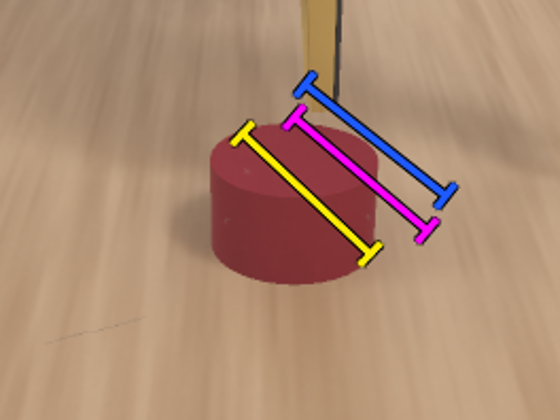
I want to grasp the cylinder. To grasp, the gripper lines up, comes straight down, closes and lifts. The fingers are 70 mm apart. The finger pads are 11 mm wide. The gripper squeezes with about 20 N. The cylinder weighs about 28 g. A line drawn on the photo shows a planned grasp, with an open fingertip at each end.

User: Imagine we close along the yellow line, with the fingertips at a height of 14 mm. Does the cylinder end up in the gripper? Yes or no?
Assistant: Yes
